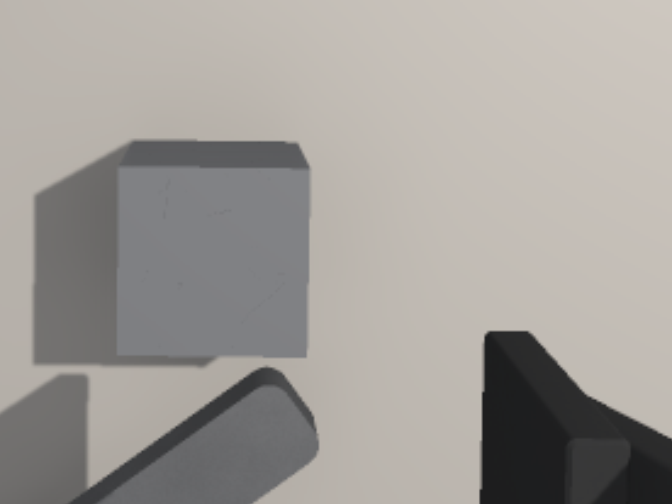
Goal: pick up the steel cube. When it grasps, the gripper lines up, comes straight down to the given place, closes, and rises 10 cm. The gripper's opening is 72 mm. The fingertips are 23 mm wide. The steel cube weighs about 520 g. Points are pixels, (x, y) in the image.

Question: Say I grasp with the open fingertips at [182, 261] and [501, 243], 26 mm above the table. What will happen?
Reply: A finger hits the steel cube on the way in.
